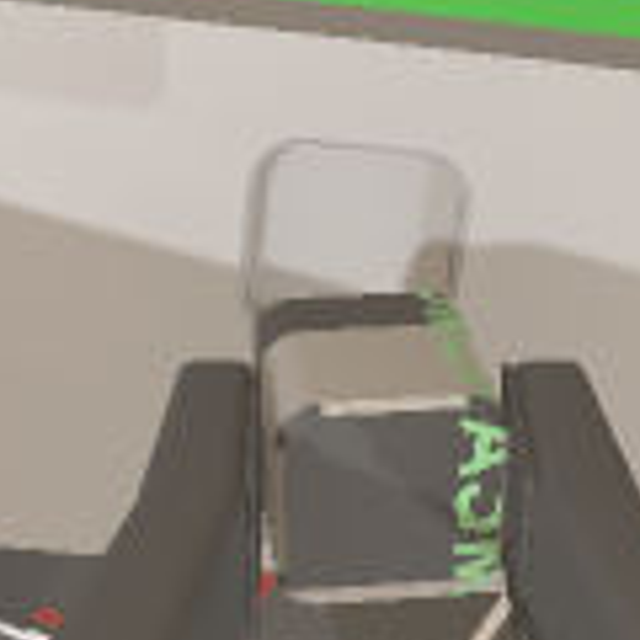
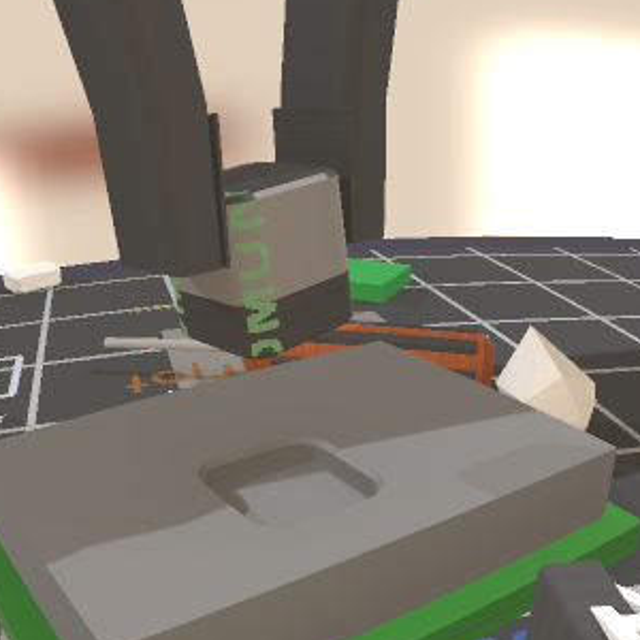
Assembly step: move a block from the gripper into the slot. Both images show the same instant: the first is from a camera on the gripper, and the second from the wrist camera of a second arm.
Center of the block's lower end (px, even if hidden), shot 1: (356, 386)
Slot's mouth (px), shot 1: (352, 251)
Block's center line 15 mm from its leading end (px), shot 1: (376, 453)
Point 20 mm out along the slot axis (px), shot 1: (356, 318)
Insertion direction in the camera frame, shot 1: [0.00, -0.48, 0.88]
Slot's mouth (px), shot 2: (290, 476)
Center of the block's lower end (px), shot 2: (267, 326)
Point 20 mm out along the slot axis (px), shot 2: (288, 371)
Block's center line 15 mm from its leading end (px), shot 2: (254, 241)
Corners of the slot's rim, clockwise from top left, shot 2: (192, 468), (307, 433), (392, 485), (267, 530)
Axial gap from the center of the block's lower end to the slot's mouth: 27 mm
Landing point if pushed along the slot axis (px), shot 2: (271, 466)
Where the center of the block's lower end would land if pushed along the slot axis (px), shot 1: (351, 290)
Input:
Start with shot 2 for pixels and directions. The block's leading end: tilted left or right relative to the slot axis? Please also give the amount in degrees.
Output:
6 deg right
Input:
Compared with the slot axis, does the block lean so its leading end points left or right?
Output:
Right
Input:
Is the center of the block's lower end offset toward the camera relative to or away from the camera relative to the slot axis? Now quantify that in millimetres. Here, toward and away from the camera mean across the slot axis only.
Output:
4 mm away
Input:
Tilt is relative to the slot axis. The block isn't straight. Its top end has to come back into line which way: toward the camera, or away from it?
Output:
away
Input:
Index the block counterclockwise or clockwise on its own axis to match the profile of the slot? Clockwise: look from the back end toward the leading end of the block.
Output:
Clockwise
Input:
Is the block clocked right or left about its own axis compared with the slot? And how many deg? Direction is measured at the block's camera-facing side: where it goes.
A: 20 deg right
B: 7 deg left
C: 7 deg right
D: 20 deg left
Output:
C
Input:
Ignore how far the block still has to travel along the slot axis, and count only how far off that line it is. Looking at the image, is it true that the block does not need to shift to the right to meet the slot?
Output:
No
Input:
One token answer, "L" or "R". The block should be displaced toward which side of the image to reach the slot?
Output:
R
